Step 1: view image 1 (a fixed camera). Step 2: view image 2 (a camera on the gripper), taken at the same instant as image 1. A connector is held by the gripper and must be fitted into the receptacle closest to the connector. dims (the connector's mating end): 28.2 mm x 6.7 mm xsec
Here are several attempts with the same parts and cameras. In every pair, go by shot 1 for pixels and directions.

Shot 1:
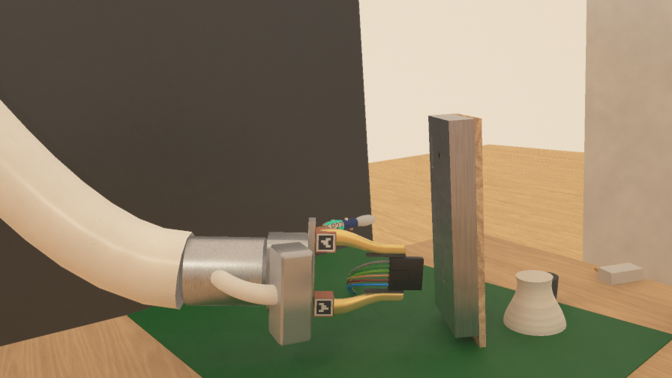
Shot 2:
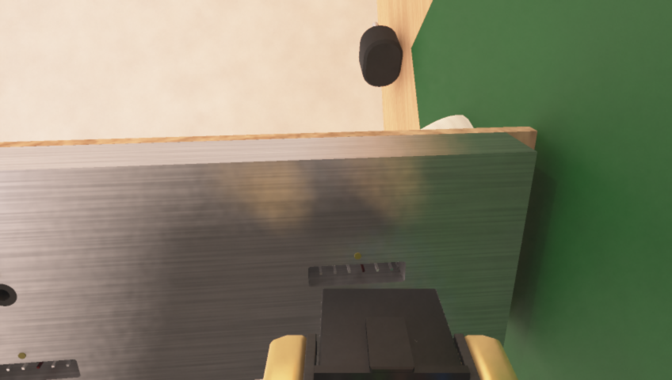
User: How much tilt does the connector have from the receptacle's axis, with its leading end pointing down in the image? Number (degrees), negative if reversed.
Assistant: 5
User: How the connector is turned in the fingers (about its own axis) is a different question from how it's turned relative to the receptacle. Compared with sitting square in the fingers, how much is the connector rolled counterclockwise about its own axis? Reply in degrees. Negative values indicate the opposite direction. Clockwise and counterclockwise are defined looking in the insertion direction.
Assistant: 0
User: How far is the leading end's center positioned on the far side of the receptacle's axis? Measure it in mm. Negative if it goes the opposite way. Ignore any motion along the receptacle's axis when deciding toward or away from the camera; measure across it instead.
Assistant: -4
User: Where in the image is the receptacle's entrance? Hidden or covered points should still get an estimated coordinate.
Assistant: (442, 267)
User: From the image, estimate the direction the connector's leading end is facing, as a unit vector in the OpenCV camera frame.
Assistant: [1.00, 0.02, 0.07]

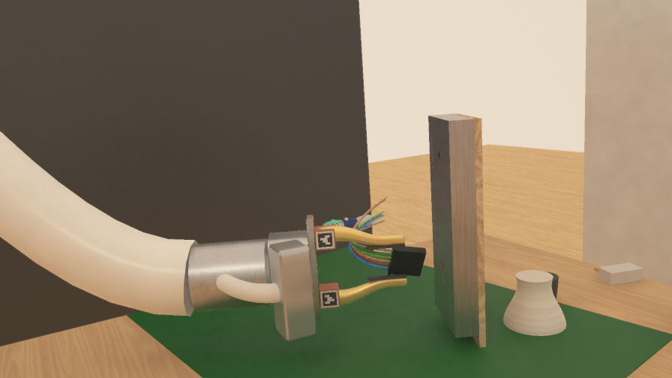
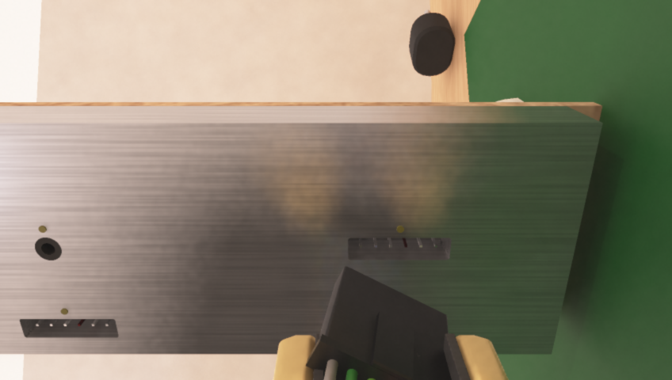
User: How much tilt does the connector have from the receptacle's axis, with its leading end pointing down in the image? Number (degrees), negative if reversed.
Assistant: 9
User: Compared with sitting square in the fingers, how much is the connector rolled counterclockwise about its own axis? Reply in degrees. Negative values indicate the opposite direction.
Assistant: -24
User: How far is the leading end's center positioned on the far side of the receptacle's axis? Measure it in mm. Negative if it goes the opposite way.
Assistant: 4
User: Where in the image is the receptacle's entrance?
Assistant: (442, 267)
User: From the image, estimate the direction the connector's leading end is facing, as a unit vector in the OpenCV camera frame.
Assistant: [0.99, 0.09, 0.06]

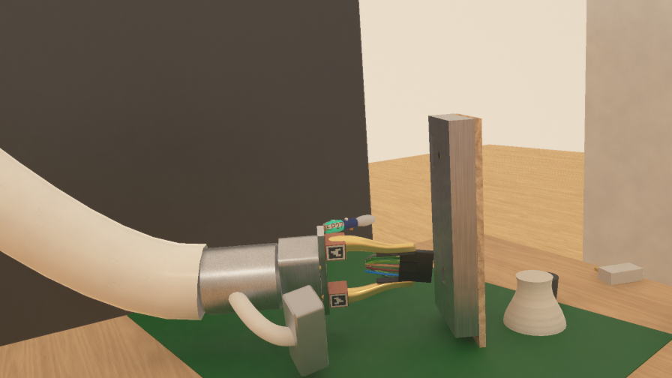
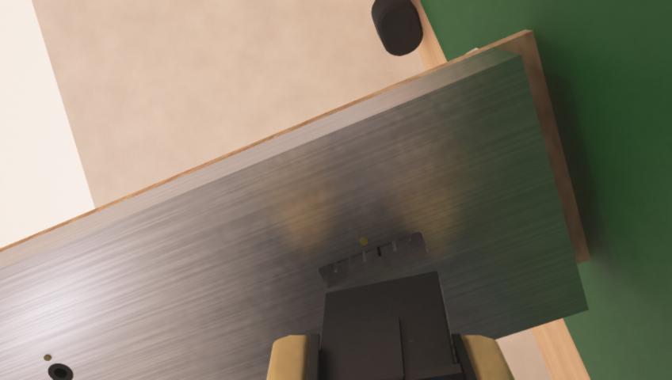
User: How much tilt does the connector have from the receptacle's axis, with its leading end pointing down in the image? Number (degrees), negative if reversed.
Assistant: 9
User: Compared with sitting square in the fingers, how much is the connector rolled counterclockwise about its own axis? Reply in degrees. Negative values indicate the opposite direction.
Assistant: 18
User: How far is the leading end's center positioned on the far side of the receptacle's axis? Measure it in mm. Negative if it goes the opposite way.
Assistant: 4
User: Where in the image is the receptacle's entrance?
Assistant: (442, 267)
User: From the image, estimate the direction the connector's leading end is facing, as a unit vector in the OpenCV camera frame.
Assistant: [0.99, 0.06, -0.09]
